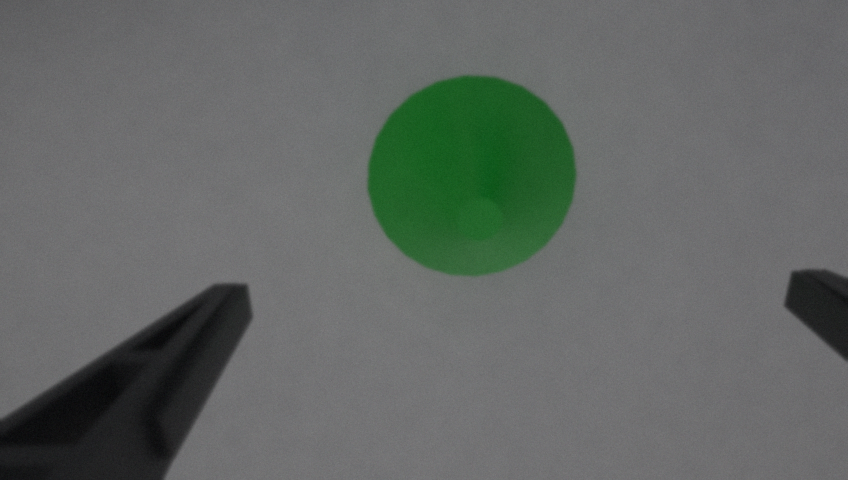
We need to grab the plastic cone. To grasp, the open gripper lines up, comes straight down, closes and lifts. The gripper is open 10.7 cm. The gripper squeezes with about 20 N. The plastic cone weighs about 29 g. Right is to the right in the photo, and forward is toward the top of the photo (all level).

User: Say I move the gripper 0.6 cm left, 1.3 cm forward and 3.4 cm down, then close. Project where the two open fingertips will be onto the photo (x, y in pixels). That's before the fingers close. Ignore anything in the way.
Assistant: [259, 189] and [696, 177]

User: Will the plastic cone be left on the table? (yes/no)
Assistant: yes

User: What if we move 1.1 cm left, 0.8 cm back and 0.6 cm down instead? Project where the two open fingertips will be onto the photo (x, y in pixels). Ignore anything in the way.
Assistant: [212, 320] and [711, 309]

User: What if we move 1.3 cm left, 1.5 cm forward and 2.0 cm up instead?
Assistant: [123, 278] and [793, 262]

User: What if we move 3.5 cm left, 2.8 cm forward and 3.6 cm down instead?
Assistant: [137, 126] and [582, 113]
